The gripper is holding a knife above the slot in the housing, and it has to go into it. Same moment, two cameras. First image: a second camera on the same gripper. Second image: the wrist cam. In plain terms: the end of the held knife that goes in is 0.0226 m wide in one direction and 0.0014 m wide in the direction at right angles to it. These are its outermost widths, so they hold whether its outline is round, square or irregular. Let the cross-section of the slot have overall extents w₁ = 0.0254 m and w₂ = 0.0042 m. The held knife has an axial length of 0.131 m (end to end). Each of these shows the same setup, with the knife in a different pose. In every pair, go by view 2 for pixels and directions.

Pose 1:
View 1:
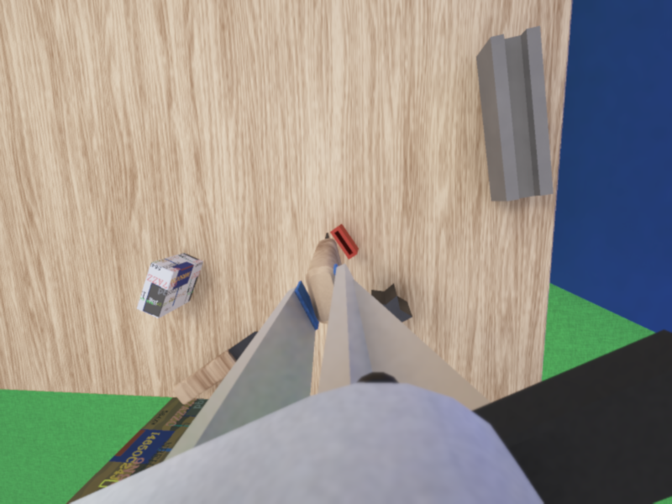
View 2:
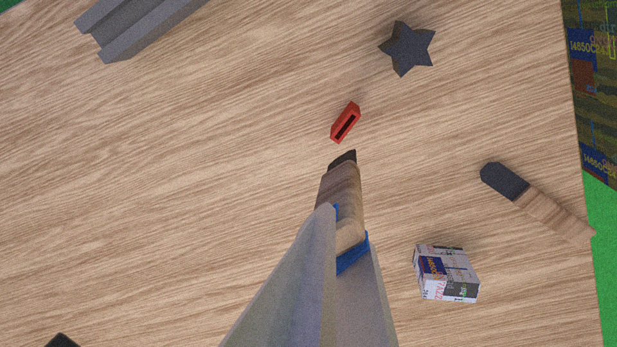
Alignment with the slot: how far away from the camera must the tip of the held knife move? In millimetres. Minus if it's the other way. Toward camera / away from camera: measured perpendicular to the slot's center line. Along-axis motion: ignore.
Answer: -7.0
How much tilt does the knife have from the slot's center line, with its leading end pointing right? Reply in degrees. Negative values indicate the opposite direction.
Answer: 1
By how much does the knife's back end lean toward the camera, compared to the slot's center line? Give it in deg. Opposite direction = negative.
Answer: 6
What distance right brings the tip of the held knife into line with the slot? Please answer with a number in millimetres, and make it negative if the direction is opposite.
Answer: 2.0
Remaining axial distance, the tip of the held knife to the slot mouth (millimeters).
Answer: Hard to tell from this far: probably 29 to 60 mm. A closer look would settle it.

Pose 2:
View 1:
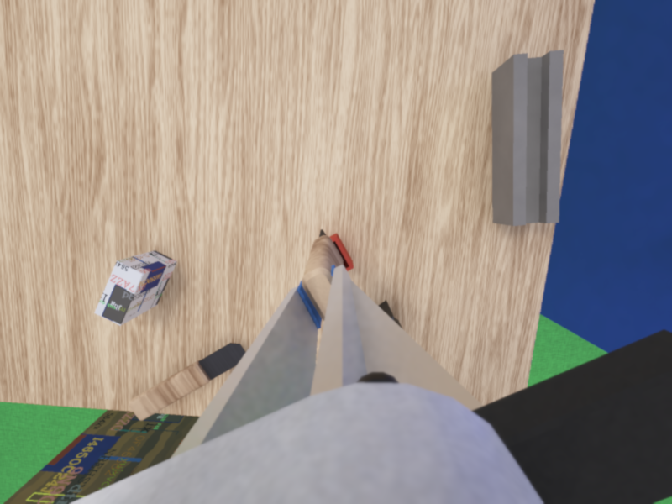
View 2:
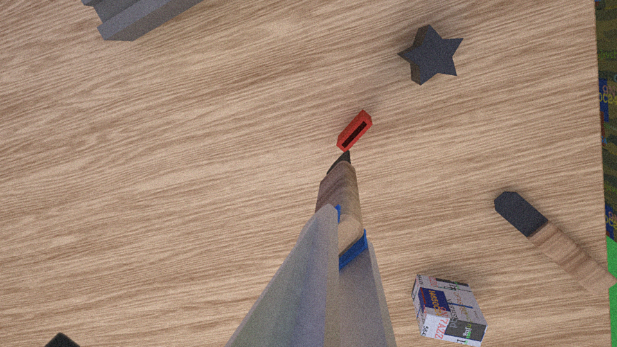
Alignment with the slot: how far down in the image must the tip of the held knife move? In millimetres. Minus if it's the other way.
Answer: -13.6
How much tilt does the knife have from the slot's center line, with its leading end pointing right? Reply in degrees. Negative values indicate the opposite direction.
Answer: -2
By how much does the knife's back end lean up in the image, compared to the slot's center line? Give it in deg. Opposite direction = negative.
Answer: 3
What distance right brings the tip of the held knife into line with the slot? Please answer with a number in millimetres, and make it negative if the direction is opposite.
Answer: 11.0
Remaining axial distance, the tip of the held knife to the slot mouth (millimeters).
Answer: Hard to tell from this far: probably 4 to 33 mm. A closer look would settle it.

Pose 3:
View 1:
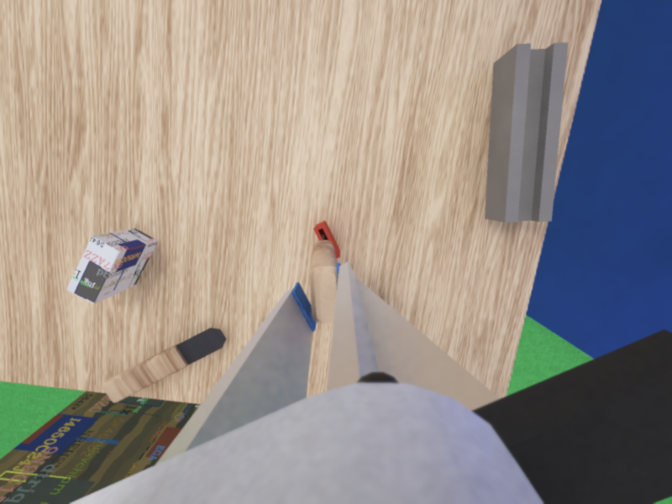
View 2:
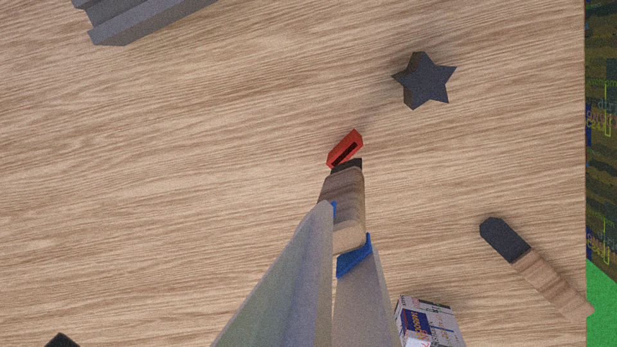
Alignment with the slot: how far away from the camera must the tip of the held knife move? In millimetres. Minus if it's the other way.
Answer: -1.2
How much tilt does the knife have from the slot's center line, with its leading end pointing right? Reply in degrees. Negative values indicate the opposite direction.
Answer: 2
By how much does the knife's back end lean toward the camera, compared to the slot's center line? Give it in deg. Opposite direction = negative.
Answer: 2
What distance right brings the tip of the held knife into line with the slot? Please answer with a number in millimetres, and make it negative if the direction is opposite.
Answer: -2.4
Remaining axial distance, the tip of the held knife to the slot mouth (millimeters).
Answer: Hard to tell from this far: probably 0 to 26 mm. A closer look would settle it.

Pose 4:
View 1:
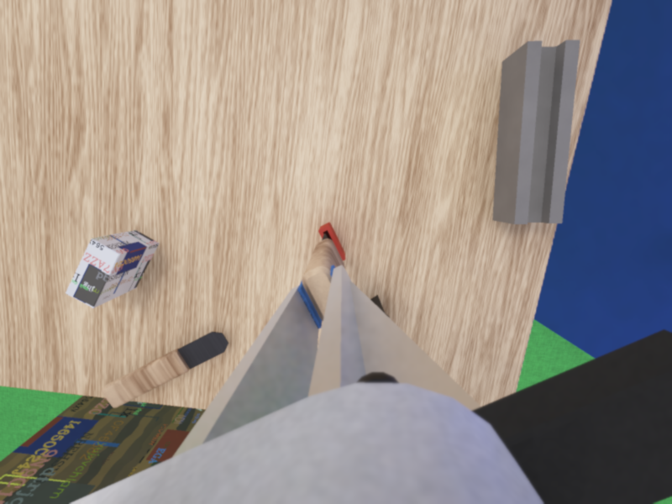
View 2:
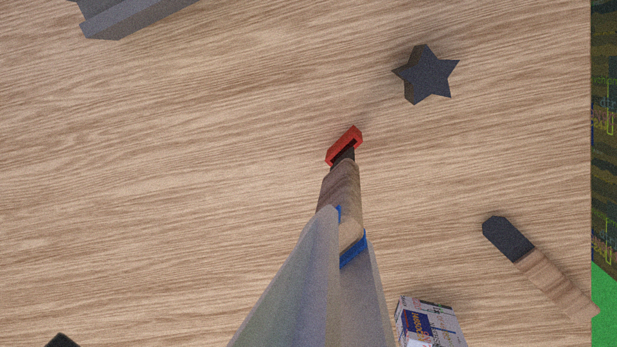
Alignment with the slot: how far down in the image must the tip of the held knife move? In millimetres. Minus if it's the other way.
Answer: -0.7
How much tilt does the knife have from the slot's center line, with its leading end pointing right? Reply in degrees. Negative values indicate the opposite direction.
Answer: 0
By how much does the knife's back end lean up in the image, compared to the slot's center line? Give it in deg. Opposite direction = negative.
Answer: 0
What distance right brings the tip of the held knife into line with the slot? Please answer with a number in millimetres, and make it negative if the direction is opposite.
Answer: 0.7
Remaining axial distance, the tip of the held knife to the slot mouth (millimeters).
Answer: Hard to tell from this far: probably 0 to 19 mm. A closer look would settle it.

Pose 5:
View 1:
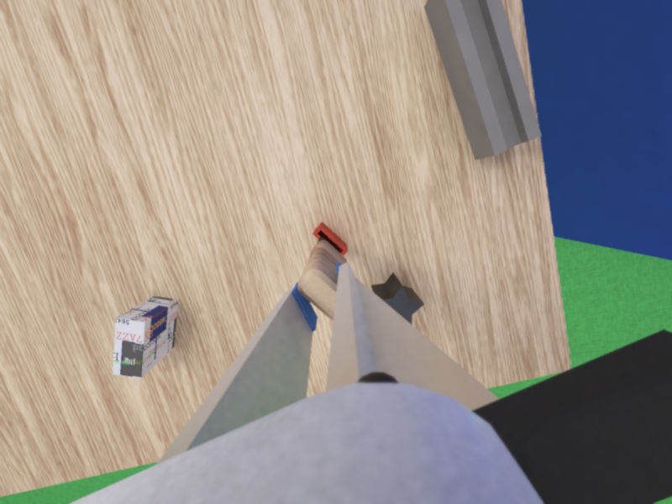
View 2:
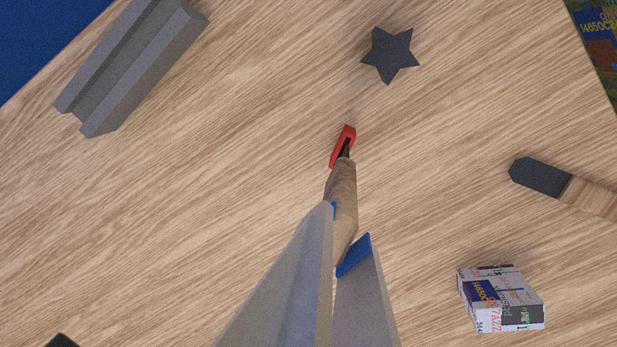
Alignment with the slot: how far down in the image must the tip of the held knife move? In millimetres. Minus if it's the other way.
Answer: 0.9
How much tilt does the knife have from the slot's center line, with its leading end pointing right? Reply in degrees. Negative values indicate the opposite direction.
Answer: 0
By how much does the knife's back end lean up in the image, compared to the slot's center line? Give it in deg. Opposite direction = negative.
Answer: 0
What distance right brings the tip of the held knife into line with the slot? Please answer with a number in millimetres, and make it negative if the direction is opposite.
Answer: -0.3
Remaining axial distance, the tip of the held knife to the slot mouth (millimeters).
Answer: Hard to tell from this far: probably 0 to 24 mm. A closer look would settle it.
